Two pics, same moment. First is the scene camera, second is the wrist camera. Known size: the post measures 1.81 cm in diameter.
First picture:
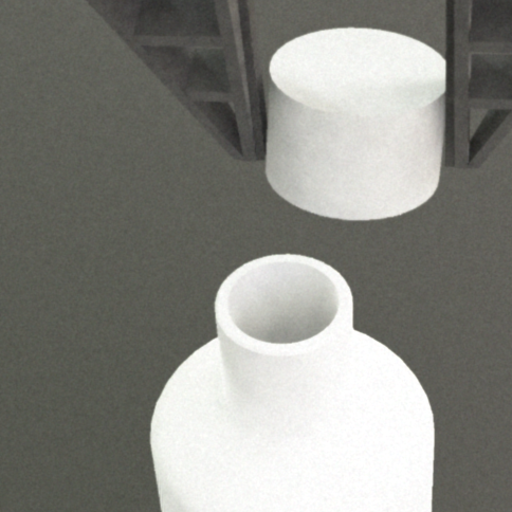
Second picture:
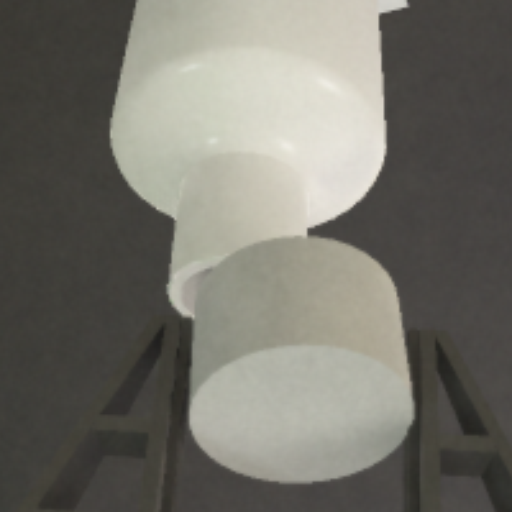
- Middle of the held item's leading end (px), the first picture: (351, 173)
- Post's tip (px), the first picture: (283, 301)
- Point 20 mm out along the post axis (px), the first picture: (276, 192)
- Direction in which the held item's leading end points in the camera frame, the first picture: [0.01, 0.80, 0.60]
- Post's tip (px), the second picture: (236, 298)
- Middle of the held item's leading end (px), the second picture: (296, 310)
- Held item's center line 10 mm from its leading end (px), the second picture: (299, 379)
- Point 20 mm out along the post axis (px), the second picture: (226, 437)
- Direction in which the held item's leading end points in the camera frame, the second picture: [-0.01, -0.79, 0.62]
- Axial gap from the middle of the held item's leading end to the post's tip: 10.7 mm
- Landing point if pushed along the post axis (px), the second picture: (298, 234)
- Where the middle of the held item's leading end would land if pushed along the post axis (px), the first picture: (352, 230)

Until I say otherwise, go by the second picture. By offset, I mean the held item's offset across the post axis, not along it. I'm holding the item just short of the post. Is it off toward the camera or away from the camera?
It's off toward the camera.

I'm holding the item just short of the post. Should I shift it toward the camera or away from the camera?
I should shift it away from the camera.

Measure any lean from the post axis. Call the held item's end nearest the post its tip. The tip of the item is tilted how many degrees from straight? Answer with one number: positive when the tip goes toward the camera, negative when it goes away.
-11°

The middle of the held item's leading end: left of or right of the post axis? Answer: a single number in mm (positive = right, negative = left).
7.3

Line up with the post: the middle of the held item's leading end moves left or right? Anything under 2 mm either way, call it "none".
Left

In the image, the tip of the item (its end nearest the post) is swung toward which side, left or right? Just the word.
left

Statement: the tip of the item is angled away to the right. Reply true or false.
false
